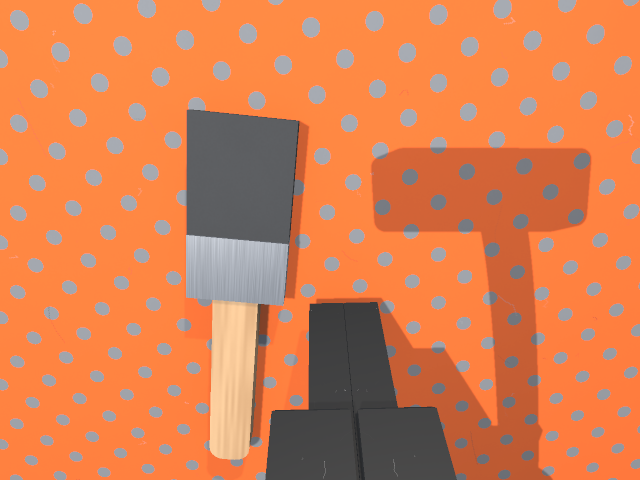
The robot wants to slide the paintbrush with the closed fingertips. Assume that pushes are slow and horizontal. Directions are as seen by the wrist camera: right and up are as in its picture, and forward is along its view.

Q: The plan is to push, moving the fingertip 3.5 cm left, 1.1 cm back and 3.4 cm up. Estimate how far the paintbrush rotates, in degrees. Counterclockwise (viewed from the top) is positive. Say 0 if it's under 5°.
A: 16

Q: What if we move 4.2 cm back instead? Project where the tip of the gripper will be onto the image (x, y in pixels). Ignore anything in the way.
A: [350, 334]

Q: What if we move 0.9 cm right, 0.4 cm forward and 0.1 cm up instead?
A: [362, 306]

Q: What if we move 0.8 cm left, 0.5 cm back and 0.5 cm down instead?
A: [324, 325]

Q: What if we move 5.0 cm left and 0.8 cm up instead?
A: [223, 292]
